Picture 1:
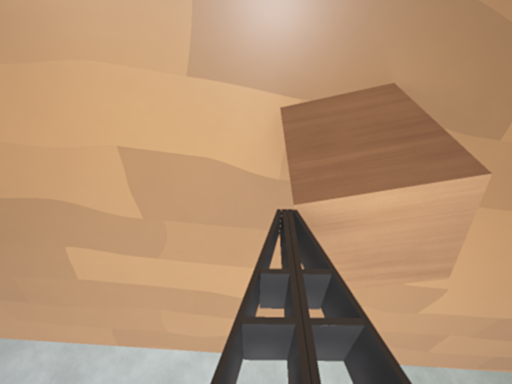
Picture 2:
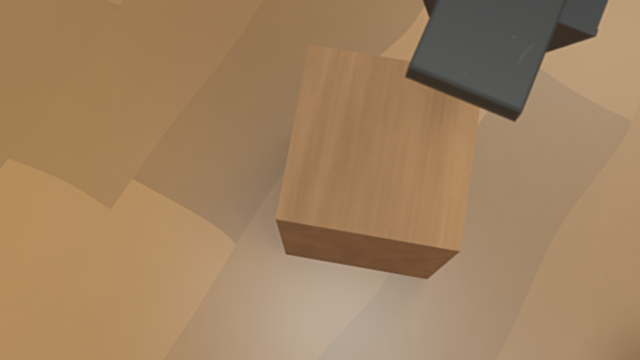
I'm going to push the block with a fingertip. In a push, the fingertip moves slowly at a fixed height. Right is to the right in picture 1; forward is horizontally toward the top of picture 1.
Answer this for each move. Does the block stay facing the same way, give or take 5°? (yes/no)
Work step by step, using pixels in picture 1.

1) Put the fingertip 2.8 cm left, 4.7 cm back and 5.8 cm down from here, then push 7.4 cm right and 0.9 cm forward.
Center of mass: (354, 183)
Path: (227, 204) to (352, 194)
Looking along the push, its line passes 2.5 cm right of the center of mass.
Pushing on the right turns it counterclockwise.
Answer: no
